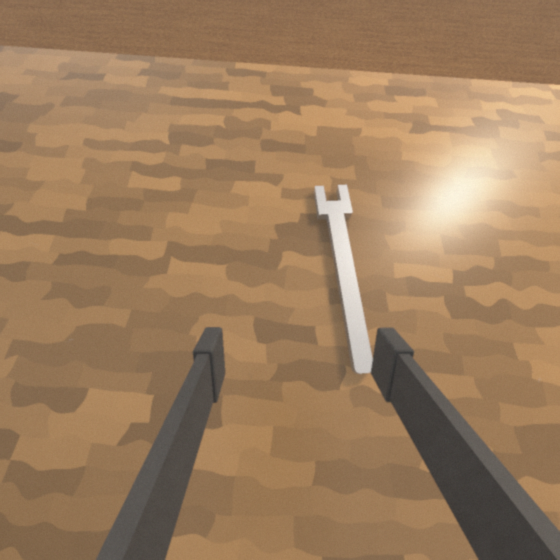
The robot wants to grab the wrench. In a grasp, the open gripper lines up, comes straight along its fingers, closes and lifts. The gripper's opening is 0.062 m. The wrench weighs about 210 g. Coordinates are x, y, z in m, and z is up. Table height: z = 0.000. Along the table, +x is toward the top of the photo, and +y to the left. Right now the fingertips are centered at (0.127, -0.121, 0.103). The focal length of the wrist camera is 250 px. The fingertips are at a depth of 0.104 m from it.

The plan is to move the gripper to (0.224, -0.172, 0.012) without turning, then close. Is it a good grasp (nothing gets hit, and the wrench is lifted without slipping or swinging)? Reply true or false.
true

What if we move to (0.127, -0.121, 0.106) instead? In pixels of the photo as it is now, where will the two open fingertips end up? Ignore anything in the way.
(223, 350) and (375, 350)

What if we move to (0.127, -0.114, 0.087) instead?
(215, 354) and (345, 354)

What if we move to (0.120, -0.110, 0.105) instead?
(192, 370) and (347, 369)

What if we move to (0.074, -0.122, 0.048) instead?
(236, 463) and (349, 462)

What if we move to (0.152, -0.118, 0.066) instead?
(234, 314) and (339, 314)

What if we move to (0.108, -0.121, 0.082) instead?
(229, 399) and (362, 398)

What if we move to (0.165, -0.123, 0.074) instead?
(242, 288) and (348, 289)

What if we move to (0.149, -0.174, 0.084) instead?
(335, 312) and (452, 312)
